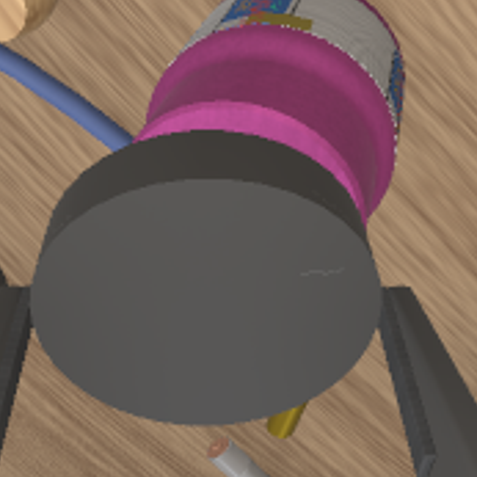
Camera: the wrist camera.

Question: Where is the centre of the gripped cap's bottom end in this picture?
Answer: [205, 266]
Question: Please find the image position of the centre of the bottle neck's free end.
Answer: [236, 217]
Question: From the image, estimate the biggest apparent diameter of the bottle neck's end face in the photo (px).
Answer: 245 px
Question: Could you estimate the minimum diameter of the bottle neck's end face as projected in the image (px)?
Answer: 190 px
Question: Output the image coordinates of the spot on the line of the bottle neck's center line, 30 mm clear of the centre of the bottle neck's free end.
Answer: [183, 331]
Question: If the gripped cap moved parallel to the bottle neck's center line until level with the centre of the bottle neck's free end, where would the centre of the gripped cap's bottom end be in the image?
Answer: [237, 197]
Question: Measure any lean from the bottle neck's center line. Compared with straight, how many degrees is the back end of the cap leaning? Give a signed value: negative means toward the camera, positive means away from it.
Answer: -5°
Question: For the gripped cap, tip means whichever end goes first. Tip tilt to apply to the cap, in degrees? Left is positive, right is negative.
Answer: -16°
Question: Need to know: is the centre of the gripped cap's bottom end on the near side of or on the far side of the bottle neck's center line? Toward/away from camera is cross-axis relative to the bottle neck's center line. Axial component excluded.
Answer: near side
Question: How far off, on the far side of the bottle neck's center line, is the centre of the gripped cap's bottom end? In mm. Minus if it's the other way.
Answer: -4
